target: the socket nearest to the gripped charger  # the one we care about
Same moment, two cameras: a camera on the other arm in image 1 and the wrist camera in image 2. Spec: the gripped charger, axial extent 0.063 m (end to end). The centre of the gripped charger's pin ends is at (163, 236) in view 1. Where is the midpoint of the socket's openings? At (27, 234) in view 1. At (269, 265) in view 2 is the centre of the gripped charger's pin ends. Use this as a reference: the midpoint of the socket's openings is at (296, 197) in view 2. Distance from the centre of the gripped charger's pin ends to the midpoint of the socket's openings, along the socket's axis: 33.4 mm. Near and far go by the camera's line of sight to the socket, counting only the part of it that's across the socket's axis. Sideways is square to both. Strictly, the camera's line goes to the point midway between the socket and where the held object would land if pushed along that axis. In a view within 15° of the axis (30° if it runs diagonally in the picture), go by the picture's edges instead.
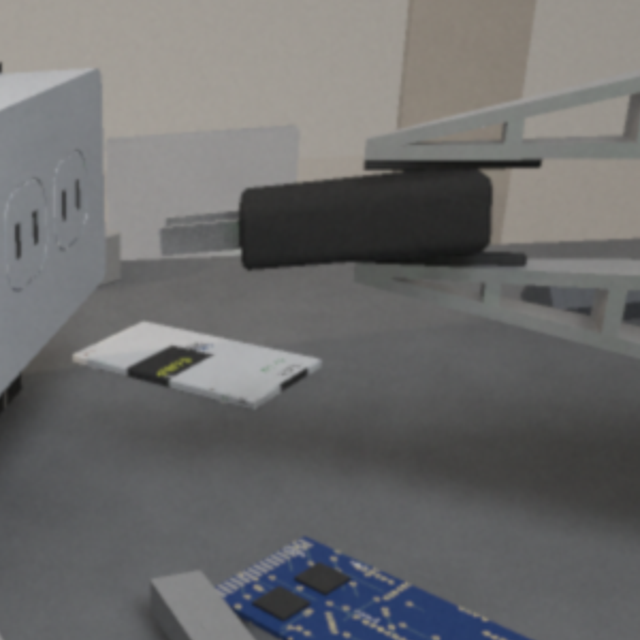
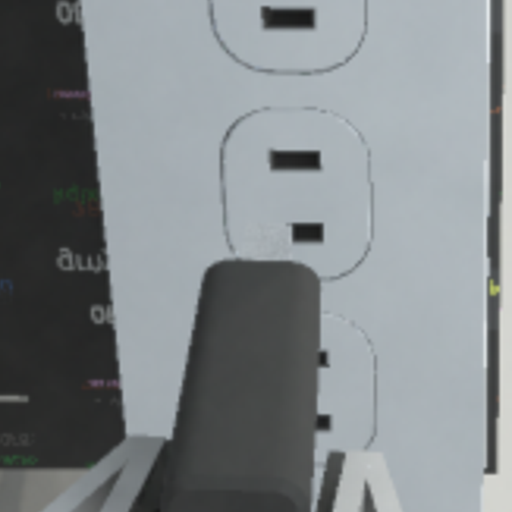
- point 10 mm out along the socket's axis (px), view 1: (66, 234)
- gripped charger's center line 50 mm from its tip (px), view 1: (409, 213)
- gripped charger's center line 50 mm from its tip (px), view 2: (243, 487)
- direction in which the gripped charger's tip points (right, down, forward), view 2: [-0.09, -0.52, 0.85]
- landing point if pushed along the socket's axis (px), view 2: (300, 183)
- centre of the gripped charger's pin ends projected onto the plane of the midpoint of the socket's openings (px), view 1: (23, 234)
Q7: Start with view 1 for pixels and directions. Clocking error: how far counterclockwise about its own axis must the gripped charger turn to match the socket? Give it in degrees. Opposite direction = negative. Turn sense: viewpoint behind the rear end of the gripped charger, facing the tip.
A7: 4
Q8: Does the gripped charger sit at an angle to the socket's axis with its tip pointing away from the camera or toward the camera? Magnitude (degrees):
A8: toward, 5°
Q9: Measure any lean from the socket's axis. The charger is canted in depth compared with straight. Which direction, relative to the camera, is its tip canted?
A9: Toward the camera
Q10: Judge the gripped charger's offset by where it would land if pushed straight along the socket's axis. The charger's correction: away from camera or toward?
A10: Away from the camera.
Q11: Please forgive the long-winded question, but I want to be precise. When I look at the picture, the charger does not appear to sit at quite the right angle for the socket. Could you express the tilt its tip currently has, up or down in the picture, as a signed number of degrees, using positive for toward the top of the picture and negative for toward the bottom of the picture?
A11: -6°
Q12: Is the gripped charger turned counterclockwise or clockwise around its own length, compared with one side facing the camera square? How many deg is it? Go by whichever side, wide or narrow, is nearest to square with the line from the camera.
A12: counterclockwise, 10°
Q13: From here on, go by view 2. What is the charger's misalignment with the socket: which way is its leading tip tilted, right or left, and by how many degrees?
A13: Left, 7 degrees
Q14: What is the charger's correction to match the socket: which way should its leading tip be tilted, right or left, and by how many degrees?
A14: Right, 7 degrees
